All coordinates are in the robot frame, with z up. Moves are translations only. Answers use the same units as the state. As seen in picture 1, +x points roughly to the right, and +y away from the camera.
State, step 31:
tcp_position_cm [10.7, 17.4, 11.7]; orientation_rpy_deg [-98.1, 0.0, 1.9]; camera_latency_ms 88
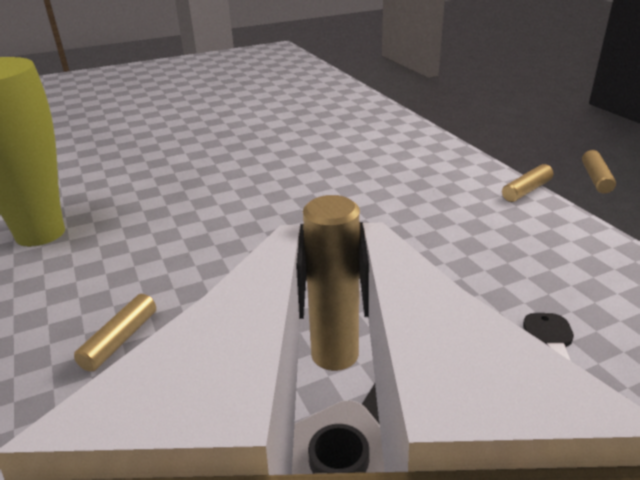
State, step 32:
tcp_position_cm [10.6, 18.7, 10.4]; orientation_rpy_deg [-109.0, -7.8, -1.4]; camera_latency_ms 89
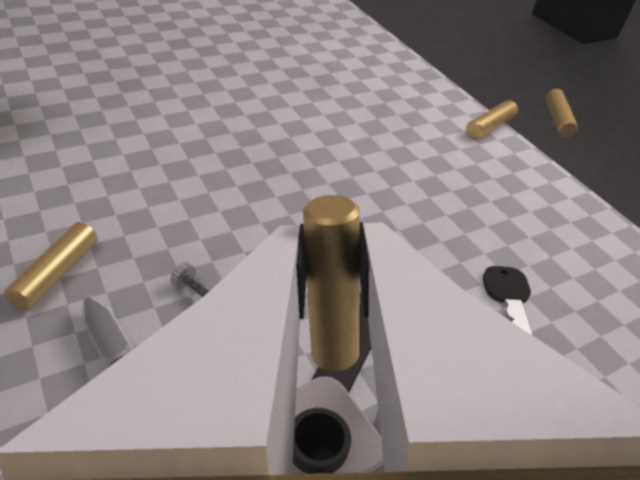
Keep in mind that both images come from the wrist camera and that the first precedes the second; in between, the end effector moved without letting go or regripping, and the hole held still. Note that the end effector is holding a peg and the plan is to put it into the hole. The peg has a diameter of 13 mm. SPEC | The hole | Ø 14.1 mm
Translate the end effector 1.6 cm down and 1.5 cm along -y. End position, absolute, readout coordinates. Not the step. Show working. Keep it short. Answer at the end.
Now at [10.6, 18.7, 10.4]
Move by [0.0, -1.5, -1.6]
x: 10.6 + 0.0 = 10.6
y: 18.7 - 1.5 = 17.2
z: 10.4 - 1.6 = 8.8
Answer: [10.6, 17.2, 8.8]
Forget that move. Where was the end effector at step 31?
[10.7, 17.4, 11.7]
